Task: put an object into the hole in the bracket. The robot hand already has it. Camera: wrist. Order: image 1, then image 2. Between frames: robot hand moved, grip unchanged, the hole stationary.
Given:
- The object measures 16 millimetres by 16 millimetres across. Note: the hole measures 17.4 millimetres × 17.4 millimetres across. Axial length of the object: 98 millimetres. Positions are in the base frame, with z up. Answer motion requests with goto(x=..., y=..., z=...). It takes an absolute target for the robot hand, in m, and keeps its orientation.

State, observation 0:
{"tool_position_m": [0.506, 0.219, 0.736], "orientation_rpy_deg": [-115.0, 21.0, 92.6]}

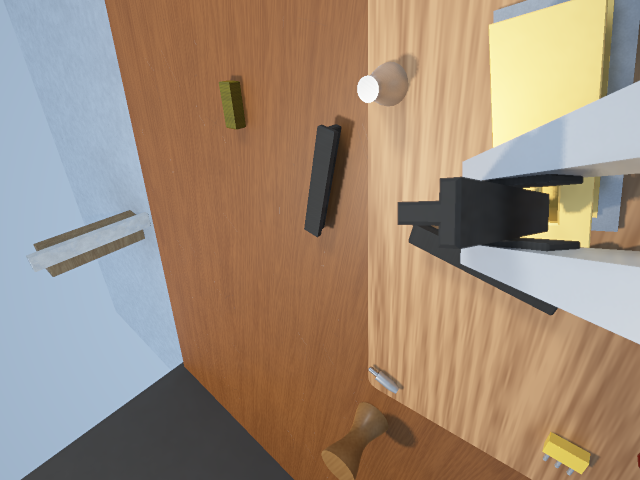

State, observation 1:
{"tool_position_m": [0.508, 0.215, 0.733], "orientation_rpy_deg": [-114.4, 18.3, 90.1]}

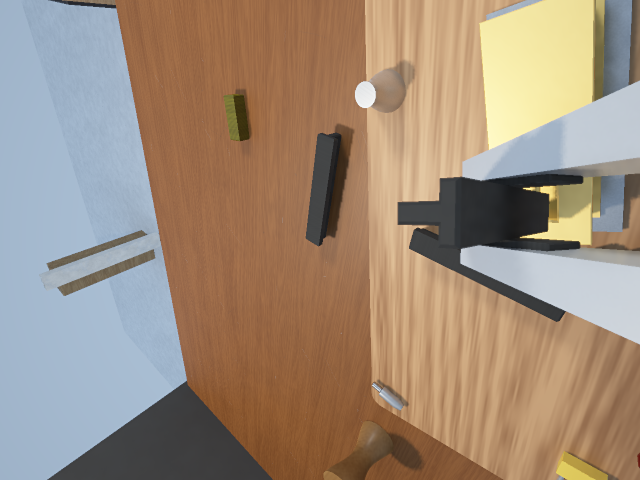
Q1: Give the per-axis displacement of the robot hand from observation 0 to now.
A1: [0.002, -0.004, -0.003]
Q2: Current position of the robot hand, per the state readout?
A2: [0.508, 0.215, 0.733]
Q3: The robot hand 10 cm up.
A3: goto(x=0.508, y=0.215, z=0.833)
